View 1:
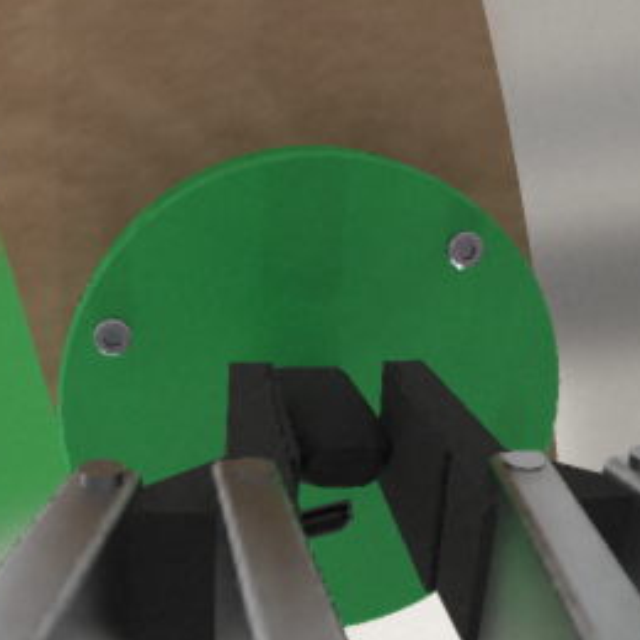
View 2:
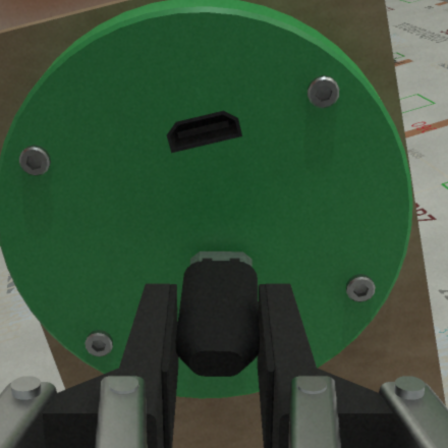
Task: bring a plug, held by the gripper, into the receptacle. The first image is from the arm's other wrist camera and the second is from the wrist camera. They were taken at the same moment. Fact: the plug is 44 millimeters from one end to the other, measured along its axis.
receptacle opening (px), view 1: [312, 522]
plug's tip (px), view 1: [298, 377]
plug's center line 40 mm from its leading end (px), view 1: [339, 458]
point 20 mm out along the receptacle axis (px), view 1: [328, 575]
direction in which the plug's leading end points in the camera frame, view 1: [-0.03, -0.24, 0.97]
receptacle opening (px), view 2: [203, 130]
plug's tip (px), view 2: [221, 260]
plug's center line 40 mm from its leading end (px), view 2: [216, 353]
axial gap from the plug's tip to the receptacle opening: 2 mm
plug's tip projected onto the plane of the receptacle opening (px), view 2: [221, 256]
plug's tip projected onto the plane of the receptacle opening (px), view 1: [297, 374]
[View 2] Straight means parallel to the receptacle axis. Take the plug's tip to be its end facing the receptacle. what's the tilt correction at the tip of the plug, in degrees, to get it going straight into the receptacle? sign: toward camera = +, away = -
-2°
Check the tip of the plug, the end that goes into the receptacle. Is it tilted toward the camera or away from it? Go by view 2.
Toward the camera
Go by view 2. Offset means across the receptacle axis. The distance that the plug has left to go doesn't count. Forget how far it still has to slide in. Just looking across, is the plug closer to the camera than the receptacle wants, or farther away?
farther away
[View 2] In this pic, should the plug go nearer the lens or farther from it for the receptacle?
Nearer
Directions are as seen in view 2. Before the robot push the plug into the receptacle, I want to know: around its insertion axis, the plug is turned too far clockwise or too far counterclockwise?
Too far clockwise
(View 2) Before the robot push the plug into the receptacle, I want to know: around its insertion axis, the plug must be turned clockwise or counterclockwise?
Counterclockwise
